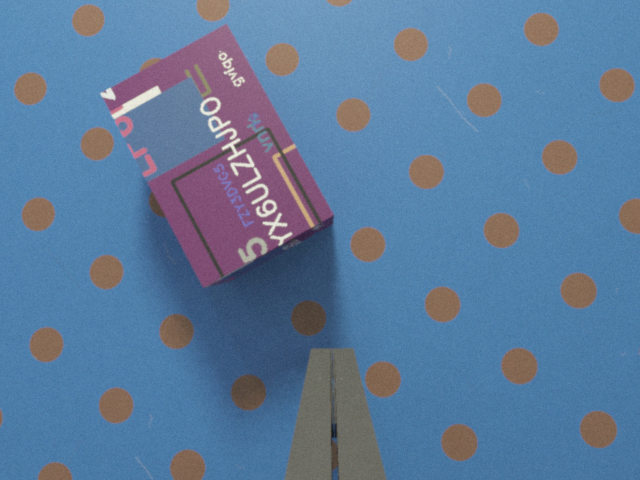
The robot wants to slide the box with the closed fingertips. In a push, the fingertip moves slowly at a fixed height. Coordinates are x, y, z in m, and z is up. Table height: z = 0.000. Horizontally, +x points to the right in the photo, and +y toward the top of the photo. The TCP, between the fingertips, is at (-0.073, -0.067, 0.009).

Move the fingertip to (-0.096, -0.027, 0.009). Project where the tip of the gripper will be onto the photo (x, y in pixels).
(267, 236)

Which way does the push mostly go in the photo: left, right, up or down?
up

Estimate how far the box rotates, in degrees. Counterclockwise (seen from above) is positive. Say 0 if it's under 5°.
0

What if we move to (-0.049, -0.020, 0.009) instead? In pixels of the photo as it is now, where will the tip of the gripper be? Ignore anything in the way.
(403, 214)
